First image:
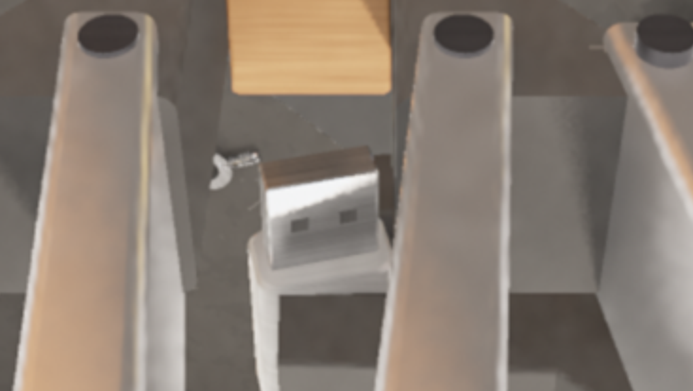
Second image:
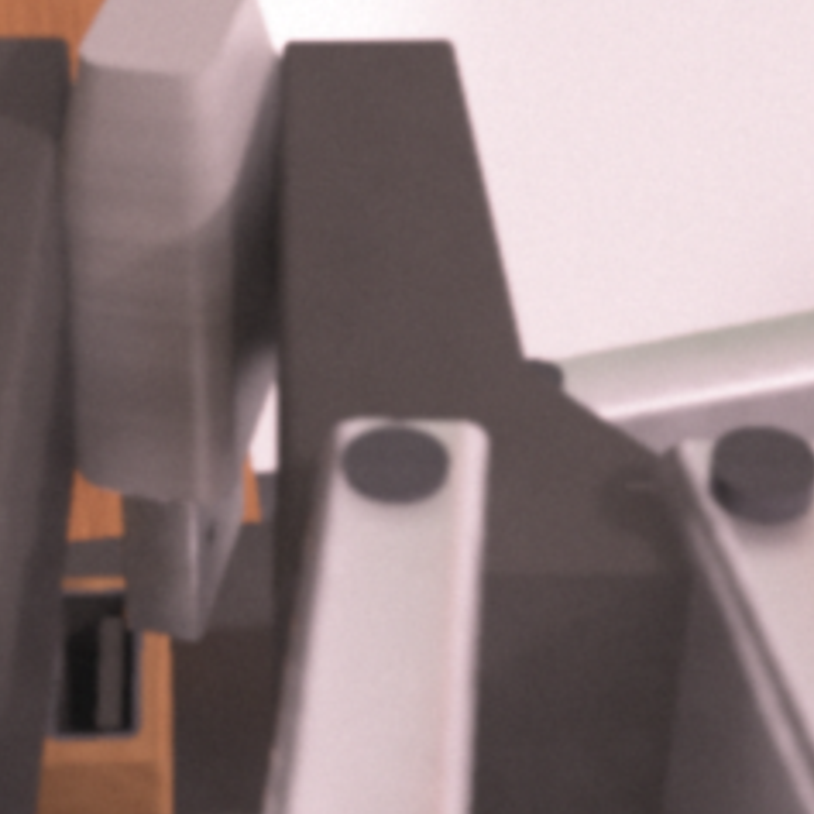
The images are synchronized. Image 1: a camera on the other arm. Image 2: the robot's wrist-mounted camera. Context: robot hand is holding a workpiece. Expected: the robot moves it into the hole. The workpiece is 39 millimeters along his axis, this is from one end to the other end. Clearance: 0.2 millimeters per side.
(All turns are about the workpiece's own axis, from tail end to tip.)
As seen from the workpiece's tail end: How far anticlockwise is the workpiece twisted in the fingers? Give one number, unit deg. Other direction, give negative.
-12
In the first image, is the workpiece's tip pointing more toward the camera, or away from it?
Toward
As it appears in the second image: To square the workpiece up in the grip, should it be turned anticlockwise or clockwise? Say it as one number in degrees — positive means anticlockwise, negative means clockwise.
12
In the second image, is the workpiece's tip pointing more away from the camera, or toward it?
Away
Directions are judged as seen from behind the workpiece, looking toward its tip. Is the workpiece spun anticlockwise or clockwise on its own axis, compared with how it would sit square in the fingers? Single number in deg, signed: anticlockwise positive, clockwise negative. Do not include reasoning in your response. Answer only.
-12
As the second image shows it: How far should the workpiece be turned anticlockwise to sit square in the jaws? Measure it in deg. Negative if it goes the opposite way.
12
